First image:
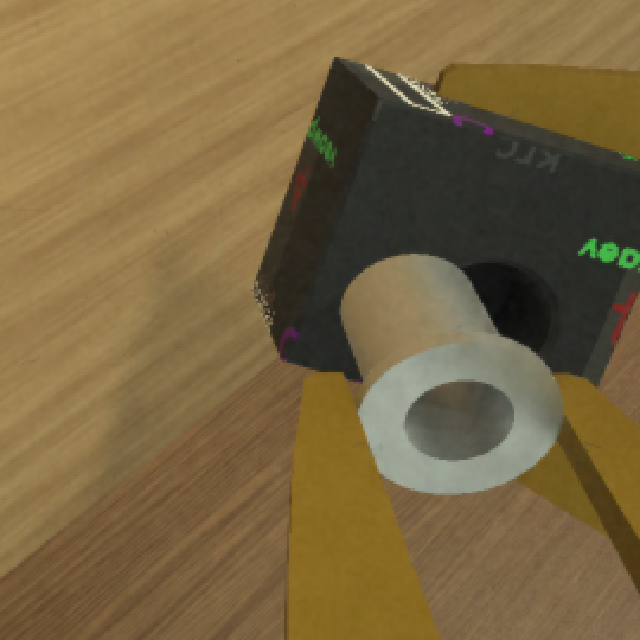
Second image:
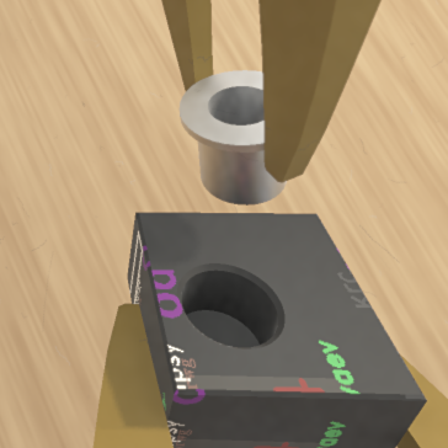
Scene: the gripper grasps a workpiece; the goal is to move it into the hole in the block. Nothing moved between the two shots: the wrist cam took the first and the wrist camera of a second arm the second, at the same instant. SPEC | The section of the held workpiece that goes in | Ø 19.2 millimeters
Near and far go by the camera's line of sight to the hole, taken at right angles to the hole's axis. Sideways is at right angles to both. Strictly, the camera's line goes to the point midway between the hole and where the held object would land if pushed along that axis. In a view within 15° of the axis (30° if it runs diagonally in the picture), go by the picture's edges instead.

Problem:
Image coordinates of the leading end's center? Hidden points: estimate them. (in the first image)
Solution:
(407, 307)

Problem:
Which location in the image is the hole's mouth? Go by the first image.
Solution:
(489, 324)

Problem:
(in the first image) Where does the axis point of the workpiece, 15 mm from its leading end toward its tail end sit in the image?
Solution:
(441, 382)

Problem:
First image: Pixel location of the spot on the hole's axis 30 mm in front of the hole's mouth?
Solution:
(577, 431)

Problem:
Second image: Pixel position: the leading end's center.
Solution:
(242, 175)

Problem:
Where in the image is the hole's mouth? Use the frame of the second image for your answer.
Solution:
(229, 303)

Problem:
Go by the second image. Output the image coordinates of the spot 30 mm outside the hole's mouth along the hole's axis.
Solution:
(257, 204)

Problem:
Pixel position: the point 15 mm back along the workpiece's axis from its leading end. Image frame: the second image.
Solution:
(241, 128)

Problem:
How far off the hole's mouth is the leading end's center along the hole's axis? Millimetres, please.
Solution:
18.6 mm

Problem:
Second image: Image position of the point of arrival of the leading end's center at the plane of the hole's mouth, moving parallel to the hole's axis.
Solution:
(228, 230)

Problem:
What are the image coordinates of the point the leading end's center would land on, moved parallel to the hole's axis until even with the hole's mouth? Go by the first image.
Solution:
(369, 253)

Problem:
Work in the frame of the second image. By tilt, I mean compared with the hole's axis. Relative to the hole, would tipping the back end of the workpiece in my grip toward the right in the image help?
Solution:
Yes

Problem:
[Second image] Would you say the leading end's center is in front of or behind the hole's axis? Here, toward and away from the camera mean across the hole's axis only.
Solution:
behind

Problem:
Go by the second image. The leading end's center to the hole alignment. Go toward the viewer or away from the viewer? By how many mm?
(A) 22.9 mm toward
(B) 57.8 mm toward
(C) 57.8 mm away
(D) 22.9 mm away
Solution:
A

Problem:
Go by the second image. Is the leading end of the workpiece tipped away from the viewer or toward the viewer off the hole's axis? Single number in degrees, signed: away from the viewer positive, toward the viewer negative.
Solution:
9.2

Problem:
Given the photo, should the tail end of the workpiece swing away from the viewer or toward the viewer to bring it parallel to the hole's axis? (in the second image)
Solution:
away

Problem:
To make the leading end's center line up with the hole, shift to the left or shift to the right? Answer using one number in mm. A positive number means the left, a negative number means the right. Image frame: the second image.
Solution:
-4.4

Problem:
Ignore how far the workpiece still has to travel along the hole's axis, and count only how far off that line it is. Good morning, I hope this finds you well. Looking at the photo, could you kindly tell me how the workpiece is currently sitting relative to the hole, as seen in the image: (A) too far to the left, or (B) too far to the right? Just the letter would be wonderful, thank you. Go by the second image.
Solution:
A

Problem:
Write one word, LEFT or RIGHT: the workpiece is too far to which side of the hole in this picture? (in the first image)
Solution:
LEFT

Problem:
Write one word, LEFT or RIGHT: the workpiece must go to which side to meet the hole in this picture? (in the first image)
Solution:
RIGHT
